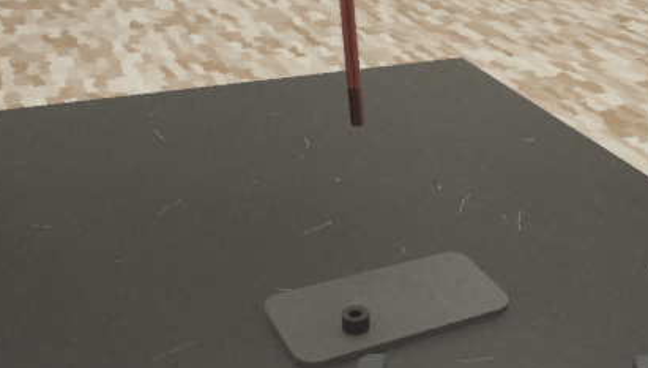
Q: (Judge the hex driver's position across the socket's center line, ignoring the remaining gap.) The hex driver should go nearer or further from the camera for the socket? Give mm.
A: Nearer, 1 mm.
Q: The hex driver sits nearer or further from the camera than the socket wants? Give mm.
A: Further, 1 mm.
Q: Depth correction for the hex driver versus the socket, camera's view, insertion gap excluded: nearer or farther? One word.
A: nearer
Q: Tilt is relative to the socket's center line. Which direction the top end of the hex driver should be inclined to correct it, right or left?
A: It should be inclined to the right.
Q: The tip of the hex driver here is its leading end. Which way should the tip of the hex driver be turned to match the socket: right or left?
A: Left
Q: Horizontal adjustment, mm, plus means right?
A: -3 mm
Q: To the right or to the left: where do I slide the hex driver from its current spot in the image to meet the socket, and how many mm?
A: To the left, 3 mm
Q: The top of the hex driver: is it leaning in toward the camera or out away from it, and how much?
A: Out away from the camera, 9 degrees
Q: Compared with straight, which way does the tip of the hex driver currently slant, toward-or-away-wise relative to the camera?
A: Toward the camera
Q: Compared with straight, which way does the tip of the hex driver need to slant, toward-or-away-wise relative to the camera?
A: Away from the camera
